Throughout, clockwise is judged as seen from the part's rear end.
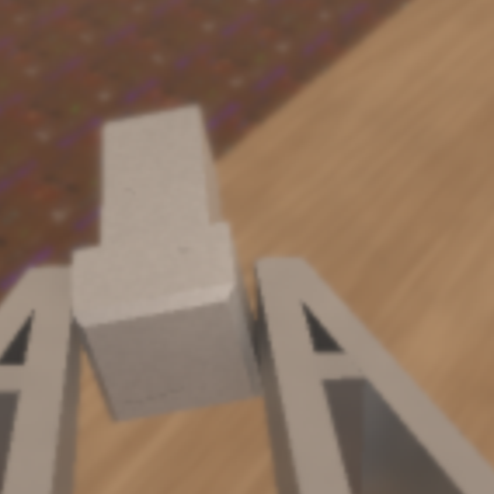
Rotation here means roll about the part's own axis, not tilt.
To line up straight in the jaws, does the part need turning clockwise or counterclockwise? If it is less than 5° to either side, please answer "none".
Clockwise
